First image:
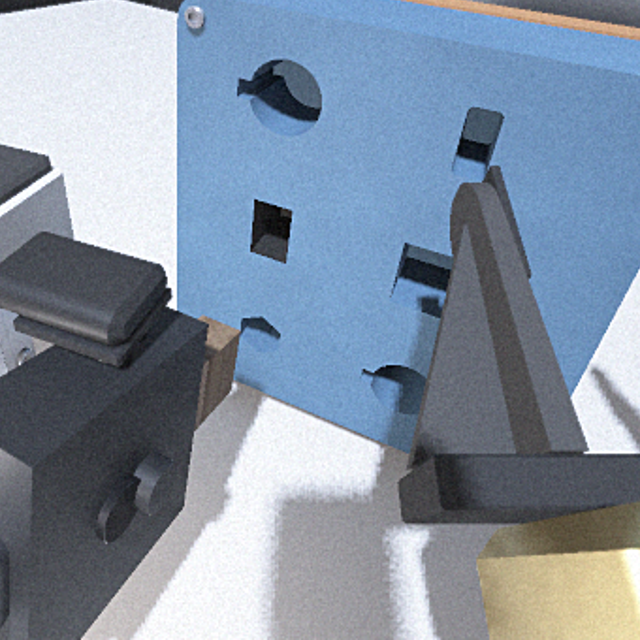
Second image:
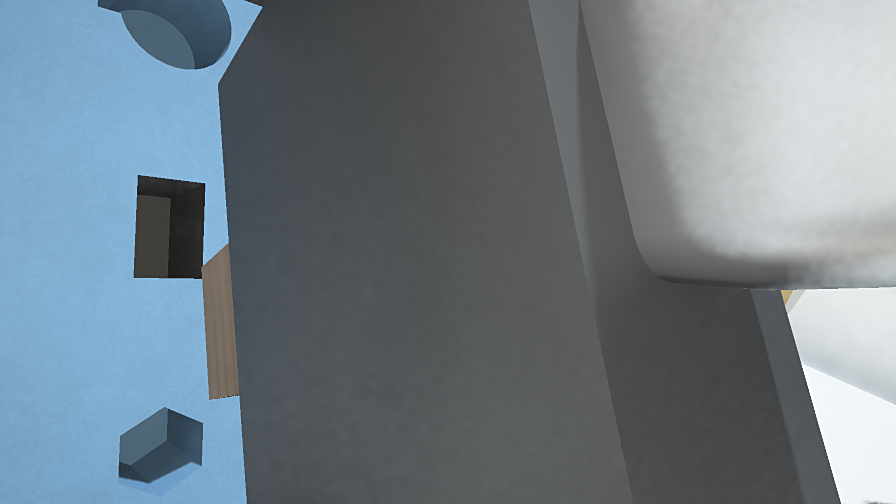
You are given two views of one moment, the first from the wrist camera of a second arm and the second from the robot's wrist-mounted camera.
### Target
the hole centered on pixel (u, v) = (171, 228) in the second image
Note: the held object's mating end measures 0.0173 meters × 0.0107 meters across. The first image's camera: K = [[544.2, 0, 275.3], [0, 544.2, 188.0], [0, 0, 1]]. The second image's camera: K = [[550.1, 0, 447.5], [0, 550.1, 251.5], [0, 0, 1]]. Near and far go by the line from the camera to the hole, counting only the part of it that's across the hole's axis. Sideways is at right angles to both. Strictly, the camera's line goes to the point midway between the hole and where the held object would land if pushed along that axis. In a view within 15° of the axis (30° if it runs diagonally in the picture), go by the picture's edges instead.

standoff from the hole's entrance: 31.6 mm
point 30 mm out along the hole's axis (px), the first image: [218, 295]
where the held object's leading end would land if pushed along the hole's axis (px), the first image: [270, 279]
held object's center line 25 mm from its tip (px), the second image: [323, 292]

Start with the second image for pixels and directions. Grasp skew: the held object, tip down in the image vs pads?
yes
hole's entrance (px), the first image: [270, 232]
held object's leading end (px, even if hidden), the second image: [244, 329]
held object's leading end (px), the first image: [218, 351]
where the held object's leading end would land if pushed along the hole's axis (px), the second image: [176, 319]

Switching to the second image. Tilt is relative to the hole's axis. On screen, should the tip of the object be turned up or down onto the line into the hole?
up
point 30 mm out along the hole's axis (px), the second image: [233, 211]
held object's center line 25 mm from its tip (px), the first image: [155, 410]

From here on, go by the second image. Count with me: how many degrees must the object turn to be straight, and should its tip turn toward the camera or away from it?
3 degrees, toward the camera.

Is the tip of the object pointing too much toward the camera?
No
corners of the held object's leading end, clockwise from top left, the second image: [202, 271], [276, 271], [286, 385], [209, 396]
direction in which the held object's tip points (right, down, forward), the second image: [-0.60, 0.26, 0.76]

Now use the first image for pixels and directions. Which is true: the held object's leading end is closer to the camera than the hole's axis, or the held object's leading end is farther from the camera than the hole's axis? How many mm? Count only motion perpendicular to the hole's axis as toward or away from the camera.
14.3 mm farther

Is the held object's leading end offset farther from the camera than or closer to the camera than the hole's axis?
farther
